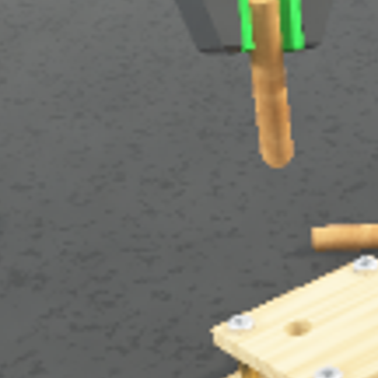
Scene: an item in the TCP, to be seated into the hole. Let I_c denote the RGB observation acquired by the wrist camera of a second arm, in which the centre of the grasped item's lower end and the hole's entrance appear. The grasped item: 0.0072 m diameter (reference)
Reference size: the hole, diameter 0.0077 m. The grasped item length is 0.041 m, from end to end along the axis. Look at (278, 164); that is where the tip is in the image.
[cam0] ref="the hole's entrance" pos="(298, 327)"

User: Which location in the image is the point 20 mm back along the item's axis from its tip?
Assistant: (269, 86)
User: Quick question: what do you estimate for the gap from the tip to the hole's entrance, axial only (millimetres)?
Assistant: 41.0
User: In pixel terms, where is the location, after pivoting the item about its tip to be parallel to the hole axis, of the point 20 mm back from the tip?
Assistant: (265, 79)
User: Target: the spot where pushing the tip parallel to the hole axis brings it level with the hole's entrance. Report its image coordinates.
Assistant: (300, 318)
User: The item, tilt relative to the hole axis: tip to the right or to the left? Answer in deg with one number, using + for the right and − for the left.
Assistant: -2
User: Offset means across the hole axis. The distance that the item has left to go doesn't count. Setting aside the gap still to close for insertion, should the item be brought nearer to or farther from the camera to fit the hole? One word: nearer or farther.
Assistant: nearer
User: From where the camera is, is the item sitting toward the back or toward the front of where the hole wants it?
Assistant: back
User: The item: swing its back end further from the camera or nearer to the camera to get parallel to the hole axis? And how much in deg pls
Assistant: 11° further
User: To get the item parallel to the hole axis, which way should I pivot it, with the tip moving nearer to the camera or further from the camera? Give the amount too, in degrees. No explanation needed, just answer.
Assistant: 11° nearer
